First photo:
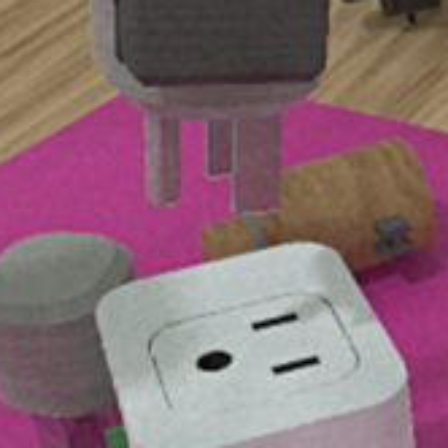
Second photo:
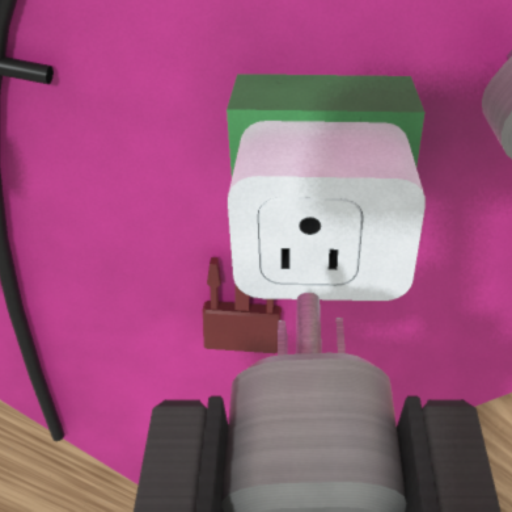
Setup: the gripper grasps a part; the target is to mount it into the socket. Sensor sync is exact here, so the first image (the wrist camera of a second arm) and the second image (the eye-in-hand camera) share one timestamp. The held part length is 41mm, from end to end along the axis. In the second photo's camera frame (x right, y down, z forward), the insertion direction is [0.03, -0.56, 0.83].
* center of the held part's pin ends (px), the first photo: [205, 196]
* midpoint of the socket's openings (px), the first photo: [252, 351]
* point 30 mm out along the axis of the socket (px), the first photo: [219, 171]
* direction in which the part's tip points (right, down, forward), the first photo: [-0.09, 0.84, 0.54]
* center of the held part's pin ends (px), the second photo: [309, 312]
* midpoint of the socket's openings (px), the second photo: [309, 244]
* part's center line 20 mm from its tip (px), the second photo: [311, 402]
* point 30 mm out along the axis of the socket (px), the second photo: [308, 332]
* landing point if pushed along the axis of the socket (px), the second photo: [310, 236]
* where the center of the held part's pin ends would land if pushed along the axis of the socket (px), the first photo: [235, 355]
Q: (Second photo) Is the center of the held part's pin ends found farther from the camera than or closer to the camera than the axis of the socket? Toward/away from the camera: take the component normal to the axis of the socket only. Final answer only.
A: closer
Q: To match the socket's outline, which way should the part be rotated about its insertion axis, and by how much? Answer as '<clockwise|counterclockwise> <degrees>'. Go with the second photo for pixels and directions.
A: clockwise 5
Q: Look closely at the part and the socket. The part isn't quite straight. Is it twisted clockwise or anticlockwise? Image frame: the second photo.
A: anticlockwise
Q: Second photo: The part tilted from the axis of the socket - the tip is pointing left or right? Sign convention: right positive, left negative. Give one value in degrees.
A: -1
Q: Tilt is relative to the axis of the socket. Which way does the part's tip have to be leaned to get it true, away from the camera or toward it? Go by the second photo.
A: Away
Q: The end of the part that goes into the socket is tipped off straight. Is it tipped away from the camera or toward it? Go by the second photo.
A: toward
